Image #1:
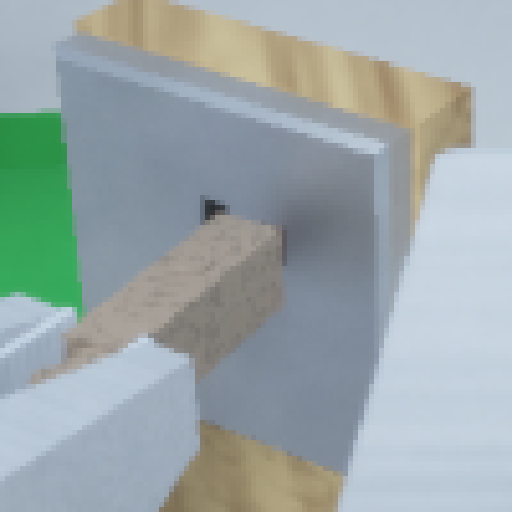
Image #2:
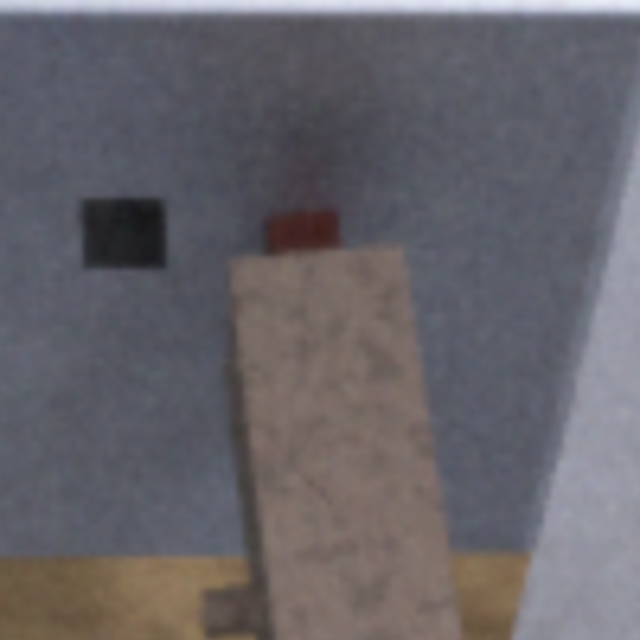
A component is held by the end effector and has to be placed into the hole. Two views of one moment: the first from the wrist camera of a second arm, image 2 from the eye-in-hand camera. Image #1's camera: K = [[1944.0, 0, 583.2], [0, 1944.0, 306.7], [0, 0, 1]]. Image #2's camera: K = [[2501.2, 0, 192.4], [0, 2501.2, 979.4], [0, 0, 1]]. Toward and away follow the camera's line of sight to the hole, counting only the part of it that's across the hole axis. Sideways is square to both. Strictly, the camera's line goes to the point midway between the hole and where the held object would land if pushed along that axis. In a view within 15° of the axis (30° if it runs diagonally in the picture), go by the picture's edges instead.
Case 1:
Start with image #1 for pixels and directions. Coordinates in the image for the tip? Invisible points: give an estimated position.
(272, 242)
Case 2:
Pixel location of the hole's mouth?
(215, 221)
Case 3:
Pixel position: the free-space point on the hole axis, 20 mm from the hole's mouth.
(117, 283)
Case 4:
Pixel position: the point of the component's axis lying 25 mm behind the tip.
(166, 330)
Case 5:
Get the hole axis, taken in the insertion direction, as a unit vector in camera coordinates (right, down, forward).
[0.49, -0.44, 0.75]
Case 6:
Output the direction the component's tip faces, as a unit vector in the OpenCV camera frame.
[0.40, -0.46, 0.79]
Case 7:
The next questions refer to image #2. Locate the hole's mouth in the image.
(123, 234)
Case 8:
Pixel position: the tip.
(299, 241)
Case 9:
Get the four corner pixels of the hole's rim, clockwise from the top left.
(79, 198), (164, 198), (165, 269), (84, 269)
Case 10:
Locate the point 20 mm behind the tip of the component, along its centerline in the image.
(342, 552)
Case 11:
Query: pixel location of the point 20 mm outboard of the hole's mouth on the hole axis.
(120, 546)
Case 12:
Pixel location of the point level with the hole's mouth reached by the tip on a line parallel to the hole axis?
(299, 236)
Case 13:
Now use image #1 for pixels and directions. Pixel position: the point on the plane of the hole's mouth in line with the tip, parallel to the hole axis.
(273, 241)
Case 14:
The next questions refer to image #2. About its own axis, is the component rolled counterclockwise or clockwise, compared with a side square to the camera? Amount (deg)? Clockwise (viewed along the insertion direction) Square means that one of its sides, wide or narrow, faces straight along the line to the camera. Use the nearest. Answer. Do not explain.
Clockwise, 7°
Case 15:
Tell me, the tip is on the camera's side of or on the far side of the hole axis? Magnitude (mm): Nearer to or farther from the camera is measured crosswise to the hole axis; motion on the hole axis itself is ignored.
Far side, 0.3 mm
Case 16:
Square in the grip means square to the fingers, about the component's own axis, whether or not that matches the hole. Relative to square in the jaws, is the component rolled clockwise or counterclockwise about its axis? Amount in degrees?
0°
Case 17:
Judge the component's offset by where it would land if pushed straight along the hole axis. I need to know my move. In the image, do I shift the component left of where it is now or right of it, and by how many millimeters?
Left of it, 9.8 mm
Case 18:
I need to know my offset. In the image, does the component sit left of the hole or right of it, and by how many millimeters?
Right of it, 9.8 mm
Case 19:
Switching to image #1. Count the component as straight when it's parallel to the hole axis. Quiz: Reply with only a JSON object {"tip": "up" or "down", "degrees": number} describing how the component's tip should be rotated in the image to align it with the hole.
{"tip": "down", "degrees": 4}
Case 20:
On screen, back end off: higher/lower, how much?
Lower, 4°
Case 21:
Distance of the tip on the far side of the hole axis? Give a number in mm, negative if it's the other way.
-7.3
